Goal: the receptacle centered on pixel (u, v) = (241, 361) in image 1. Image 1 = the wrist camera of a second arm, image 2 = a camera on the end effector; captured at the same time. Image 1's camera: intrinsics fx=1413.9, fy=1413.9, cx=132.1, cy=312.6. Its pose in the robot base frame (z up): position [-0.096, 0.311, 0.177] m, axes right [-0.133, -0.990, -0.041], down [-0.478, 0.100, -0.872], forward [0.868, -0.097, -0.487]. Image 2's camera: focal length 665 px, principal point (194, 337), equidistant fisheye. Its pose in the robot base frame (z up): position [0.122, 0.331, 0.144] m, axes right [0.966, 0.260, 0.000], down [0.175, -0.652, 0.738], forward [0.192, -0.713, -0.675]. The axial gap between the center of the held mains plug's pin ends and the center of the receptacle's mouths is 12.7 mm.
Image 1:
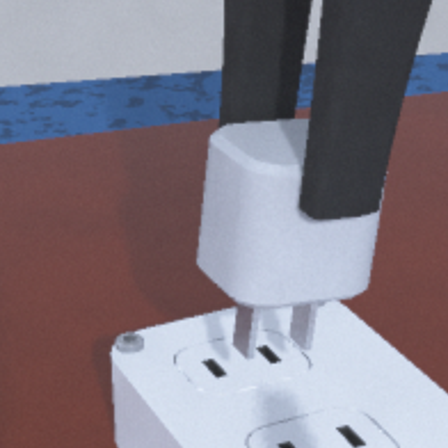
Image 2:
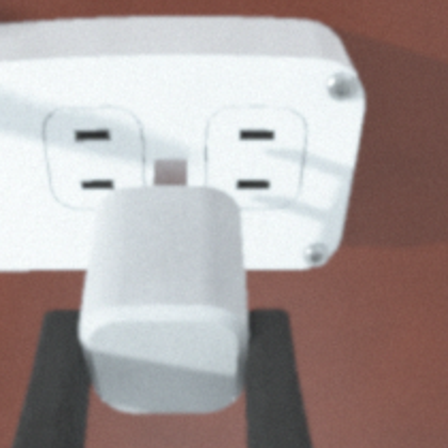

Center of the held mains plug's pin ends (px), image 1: (271, 349)
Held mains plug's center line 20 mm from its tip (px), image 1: (283, 256)
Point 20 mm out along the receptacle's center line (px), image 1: (241, 277)
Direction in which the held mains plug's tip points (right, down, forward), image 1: [-0.07, 0.89, 0.45]
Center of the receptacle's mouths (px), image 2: (255, 160)
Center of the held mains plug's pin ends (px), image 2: (172, 185)
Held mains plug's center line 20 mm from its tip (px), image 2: (169, 260)
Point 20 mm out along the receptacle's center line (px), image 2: (262, 216)
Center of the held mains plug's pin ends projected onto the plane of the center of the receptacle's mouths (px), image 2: (174, 151)
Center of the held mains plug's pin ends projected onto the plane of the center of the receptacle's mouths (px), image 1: (271, 403)

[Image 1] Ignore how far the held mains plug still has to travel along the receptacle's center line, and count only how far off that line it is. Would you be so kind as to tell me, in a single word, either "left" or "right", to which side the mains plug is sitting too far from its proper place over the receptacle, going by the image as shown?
right

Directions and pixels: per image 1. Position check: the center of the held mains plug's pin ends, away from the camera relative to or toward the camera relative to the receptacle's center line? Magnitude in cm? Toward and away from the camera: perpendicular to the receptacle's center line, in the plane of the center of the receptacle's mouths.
1.63 cm toward

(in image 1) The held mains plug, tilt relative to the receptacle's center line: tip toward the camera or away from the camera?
Toward

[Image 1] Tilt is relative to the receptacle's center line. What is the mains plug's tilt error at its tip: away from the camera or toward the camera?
The tip is off by 3.0° toward the camera.

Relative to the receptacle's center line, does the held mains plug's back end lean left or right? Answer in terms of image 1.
Right

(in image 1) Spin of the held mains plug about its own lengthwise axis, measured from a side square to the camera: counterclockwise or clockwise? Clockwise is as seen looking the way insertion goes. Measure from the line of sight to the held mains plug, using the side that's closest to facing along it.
Counterclockwise

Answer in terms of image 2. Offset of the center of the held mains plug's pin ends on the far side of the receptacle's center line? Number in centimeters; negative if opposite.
-0.31

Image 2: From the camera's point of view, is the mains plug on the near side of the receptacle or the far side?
The near side.
